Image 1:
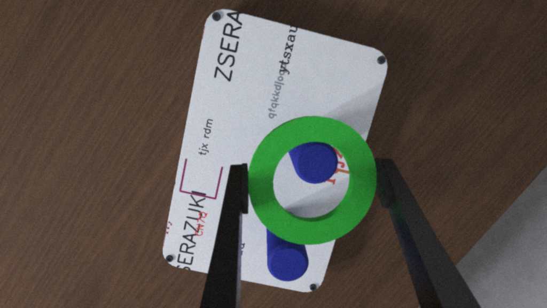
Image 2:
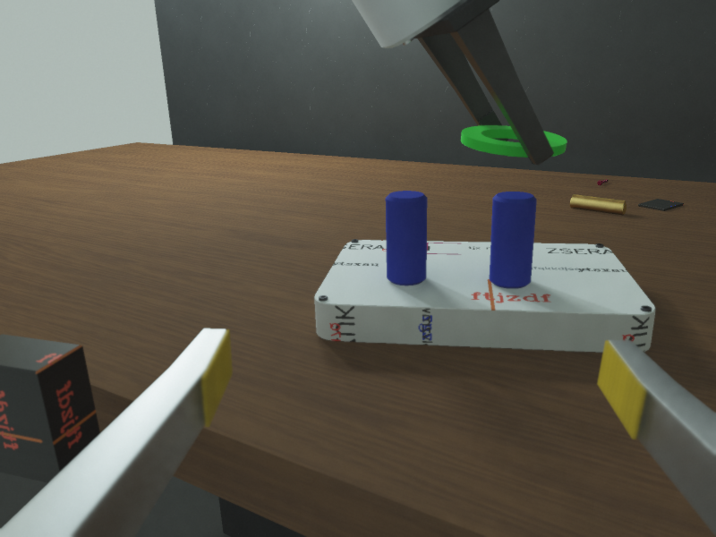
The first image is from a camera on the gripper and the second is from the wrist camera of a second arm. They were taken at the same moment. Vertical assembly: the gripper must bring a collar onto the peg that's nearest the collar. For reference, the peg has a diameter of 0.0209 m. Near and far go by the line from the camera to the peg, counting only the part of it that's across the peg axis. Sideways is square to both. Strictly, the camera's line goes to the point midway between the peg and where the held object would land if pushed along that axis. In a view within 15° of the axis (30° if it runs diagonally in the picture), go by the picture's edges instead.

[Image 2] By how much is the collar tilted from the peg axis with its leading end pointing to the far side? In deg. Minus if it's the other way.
4
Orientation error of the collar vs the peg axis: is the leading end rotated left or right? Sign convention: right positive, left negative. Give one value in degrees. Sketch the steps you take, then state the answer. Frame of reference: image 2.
Leading end at [512, 145]
10 mm back along its center line: [515, 124]
If it were straight, that would be at [513, 123]
The difference has a component of 1.9 px right
At about 2.15 px/mm, that's 1.9 / 2.15 = 0.9 mm
Its rear end leans asin(0.9 / 10) = 5° that way, so its leading end points left
Final answer: -5
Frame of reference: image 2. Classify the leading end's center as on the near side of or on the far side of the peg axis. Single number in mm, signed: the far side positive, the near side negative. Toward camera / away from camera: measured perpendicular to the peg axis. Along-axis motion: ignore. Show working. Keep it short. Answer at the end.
Image 2: leading end at [512, 145], peg at [514, 195]
Image 1: leading end at [311, 179], peg at [316, 163]
Let g be the gap along the axis, d the offset away from image 2's camera, and s the offset to the right in image 2
s ≈ -2.6 mm
In image 2 it looks 24.0 mm out along the axis: 0.98 g + 0.22 d = 24.0
In image 1 it looks 4.2 mm out along the axis: 0.29 g - 0.77 d - 0.57 s = 4.2
Solving: g = 23.3 mm, d = 5.2 mm
Final answer: 5.2
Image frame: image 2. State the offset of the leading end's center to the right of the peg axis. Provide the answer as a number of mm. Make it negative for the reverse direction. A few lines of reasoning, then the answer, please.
Leading end at [512, 145], peg at [514, 195]
Gap along the axis ≈ 23.4 mm
Pushed straight on, it lands at [509, 192]
Its miss has a component of 5.4 px left
Scale that way ≈ 2.09 px/mm
Offset = 5.4 / 2.09 = 2.6 mm
Final answer: -2.6
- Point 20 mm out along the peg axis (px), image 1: [324, 175]
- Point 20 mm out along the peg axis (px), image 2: [517, 153]
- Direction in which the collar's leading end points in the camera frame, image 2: [-0.05, 0.91, 0.41]
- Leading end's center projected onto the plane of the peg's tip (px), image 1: [303, 164]
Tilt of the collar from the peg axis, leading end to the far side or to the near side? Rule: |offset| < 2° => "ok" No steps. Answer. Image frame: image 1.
ok
